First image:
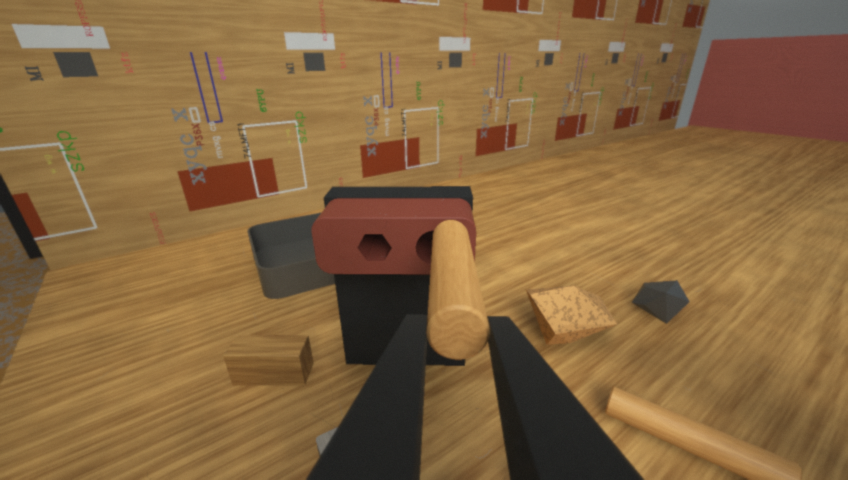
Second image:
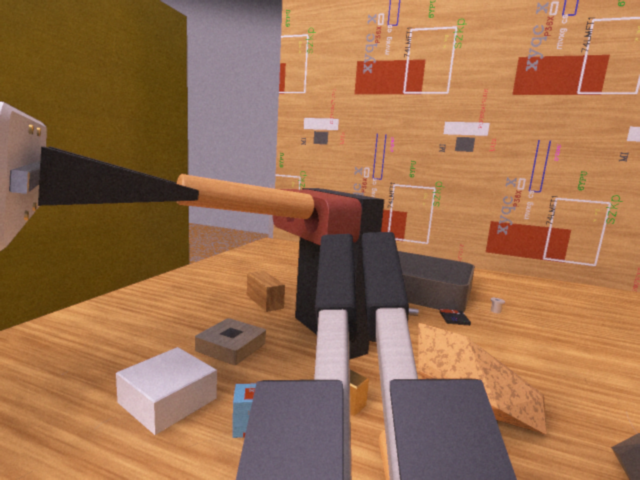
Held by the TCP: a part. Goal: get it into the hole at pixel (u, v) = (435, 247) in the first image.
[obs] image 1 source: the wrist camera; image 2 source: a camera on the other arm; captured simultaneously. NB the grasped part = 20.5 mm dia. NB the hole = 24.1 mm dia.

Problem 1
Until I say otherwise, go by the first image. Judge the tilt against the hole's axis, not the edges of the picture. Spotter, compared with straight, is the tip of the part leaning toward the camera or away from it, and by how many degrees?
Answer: Away from the camera, 7°
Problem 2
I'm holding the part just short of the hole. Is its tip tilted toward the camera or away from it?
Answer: Away from the camera.
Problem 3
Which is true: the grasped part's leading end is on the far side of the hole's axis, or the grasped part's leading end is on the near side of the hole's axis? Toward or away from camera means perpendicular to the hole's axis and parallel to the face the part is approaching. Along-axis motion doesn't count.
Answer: Near side
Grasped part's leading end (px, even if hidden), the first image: [450, 236]
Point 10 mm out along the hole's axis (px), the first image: [434, 255]
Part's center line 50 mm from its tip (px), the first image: [453, 270]
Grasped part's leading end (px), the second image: [307, 206]
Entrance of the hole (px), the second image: [311, 219]
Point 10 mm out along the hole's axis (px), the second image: [301, 219]
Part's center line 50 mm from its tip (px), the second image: [251, 199]
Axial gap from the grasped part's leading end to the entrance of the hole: 10 mm
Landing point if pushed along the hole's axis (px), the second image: [317, 206]
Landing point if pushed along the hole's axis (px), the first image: [450, 229]
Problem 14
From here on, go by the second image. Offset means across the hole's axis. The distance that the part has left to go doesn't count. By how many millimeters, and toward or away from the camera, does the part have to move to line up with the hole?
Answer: 11 mm away from the camera.
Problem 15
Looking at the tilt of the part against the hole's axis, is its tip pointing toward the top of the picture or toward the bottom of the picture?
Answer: Down
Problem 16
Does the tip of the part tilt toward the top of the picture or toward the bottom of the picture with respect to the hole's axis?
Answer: Down
